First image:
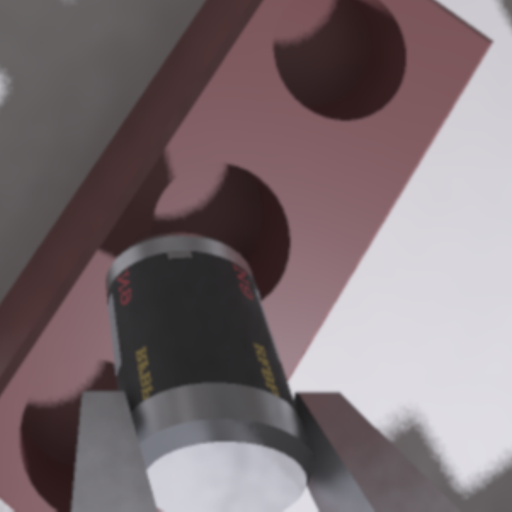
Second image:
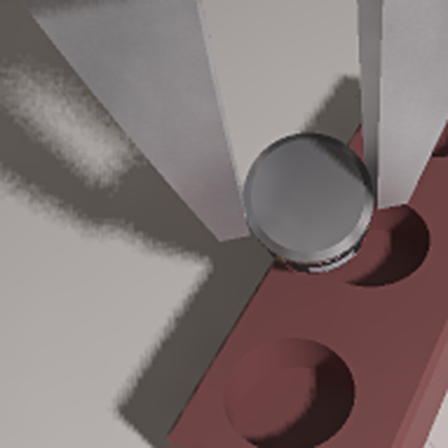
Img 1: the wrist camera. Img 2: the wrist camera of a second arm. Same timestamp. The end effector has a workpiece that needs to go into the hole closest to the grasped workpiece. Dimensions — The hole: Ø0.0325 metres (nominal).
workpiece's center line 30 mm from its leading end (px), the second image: (308, 197)
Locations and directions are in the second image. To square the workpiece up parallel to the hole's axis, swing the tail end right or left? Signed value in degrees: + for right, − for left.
-1
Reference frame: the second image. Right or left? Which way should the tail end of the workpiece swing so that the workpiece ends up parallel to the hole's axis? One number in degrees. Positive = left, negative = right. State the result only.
1
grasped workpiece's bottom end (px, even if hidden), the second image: (312, 217)
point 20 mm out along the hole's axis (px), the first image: (258, 282)
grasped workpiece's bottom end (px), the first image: (175, 274)
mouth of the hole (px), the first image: (221, 236)
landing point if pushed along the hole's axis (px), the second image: (318, 253)
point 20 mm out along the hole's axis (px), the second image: (367, 190)
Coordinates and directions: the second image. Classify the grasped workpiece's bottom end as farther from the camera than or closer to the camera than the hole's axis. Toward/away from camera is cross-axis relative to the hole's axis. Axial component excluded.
closer
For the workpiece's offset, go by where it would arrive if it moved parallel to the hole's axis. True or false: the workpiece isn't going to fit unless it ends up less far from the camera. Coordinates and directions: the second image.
False
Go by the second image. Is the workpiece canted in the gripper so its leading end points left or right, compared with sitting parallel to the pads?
right
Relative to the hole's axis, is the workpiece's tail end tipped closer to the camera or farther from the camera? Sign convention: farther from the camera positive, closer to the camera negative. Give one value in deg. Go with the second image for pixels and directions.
-33
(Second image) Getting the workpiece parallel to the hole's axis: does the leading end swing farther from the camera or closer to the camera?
closer
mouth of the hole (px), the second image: (371, 240)
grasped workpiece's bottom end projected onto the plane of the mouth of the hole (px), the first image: (155, 240)
